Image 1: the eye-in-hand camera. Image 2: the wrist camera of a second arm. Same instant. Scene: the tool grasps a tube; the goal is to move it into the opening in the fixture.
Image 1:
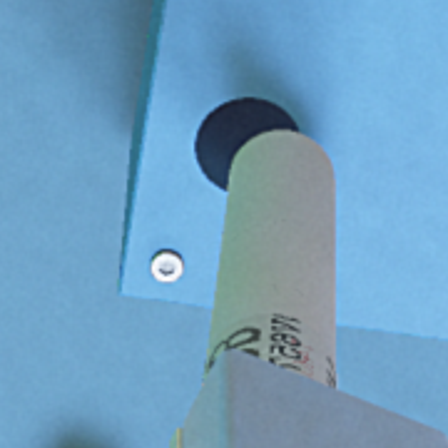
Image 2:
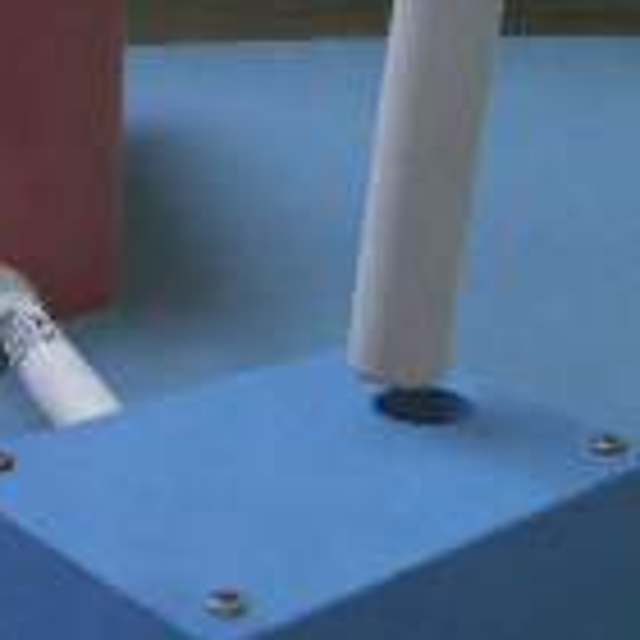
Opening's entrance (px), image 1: [248, 147]
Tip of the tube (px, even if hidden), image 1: [282, 176]
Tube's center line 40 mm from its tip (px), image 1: [273, 329]
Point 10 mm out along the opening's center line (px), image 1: [250, 182]
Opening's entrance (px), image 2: [423, 405]
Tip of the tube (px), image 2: [396, 373]
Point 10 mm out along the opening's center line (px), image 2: [428, 330]
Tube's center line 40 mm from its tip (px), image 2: [441, 53]
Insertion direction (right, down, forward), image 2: [-0.09, 0.94, 0.34]
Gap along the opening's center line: 5.0 mm
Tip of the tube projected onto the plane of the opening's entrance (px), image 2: [394, 410]
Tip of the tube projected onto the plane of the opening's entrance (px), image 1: [281, 159]
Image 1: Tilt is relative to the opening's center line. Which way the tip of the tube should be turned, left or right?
It should be turned to the left.
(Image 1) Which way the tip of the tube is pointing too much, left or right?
It points too much to the right.
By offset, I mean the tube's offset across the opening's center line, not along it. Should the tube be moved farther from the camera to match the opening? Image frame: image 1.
No
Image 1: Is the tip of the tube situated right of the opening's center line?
Yes
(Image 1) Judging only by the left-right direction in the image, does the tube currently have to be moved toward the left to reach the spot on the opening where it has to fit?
Yes
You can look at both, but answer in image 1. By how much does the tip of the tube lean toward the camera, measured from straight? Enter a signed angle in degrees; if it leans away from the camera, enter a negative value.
-3°
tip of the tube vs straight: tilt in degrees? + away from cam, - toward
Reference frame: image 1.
+3°
